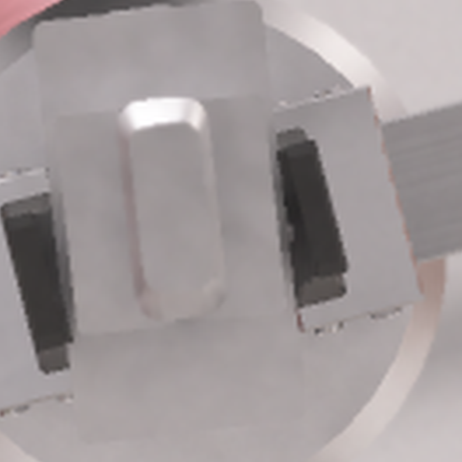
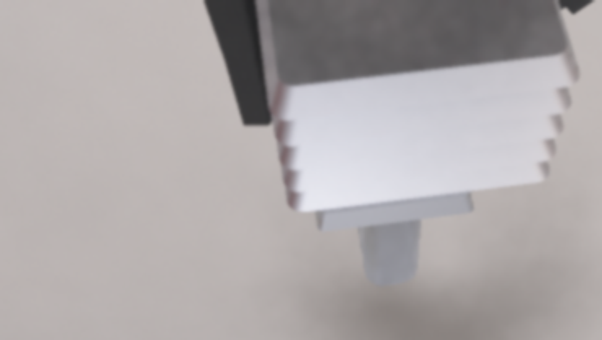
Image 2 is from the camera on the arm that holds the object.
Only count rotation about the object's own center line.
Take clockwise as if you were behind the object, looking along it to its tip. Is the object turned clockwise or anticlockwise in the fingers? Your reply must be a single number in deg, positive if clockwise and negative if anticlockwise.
-8
